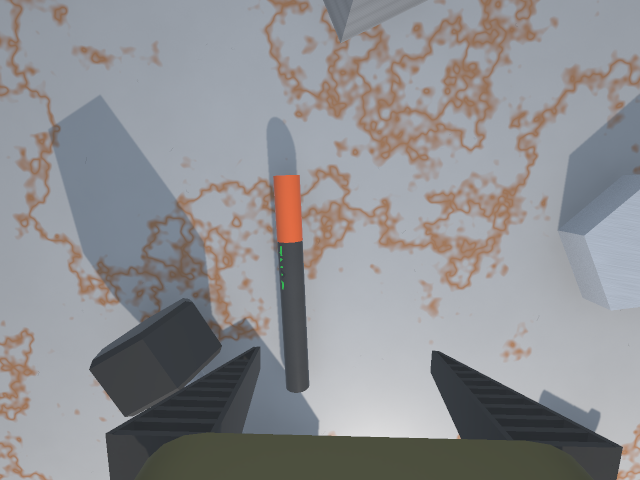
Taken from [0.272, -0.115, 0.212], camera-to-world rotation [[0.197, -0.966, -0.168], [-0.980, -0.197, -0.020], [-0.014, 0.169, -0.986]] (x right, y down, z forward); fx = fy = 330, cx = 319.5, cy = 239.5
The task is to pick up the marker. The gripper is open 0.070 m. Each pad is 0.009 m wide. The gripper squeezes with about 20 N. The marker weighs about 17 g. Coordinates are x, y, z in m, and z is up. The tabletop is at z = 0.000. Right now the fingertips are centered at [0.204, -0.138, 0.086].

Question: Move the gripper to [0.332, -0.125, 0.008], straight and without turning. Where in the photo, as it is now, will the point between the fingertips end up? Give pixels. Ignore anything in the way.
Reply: [362, 83]

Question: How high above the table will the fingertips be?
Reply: 0.008 m

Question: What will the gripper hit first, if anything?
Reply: Nothing

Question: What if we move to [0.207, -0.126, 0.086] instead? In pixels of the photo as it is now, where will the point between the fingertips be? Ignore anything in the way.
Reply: [317, 346]

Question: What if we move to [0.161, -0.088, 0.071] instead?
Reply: [222, 404]
